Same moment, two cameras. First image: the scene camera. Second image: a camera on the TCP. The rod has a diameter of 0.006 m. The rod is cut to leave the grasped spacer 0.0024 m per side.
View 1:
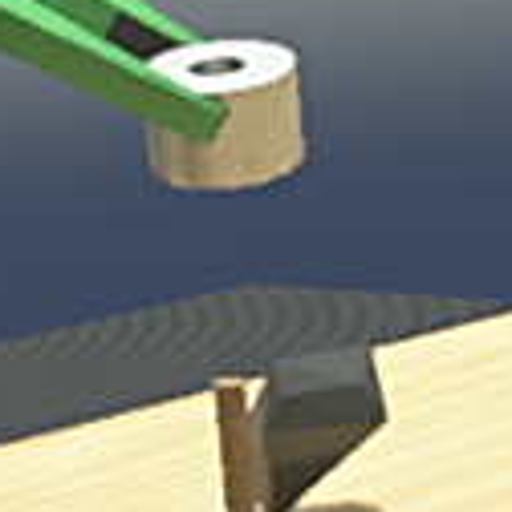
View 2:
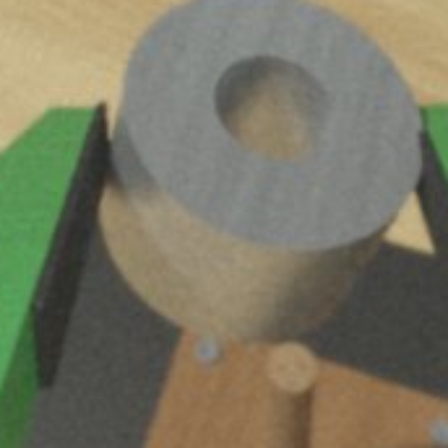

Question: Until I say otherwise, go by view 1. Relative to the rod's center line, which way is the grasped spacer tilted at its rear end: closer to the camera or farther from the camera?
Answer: Closer

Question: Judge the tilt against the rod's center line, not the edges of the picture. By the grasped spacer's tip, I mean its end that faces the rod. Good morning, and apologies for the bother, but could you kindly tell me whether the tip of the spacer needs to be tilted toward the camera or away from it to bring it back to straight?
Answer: Toward

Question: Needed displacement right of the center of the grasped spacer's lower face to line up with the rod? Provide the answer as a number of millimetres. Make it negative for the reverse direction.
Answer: -3.5

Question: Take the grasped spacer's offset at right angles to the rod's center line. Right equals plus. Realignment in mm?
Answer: -3.5 mm

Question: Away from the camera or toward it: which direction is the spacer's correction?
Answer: Toward the camera.

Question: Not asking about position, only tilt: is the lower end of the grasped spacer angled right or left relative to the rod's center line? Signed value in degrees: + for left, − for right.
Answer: 0

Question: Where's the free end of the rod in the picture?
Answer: [229, 381]

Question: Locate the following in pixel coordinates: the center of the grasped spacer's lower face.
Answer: [227, 161]

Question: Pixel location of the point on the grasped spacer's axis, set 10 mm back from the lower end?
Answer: [221, 110]

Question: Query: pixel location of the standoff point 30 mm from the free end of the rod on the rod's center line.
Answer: [213, 219]

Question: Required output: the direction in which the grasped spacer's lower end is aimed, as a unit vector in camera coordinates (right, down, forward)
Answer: [0.15, 0.94, 0.31]

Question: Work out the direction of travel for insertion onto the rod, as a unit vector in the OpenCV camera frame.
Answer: [0.11, 0.99, 0.08]

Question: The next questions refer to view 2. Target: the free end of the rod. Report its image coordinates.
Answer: [292, 366]

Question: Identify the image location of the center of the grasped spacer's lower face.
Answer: [232, 208]

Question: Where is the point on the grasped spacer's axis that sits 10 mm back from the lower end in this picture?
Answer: [253, 156]

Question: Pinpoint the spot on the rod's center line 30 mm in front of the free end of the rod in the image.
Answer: [295, 268]

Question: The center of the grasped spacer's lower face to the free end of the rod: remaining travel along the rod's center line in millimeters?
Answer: 39.8 mm

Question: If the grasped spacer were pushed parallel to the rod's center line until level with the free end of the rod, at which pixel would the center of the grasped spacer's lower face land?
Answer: [242, 350]

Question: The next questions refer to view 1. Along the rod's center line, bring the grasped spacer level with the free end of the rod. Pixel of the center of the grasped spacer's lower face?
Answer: [247, 374]
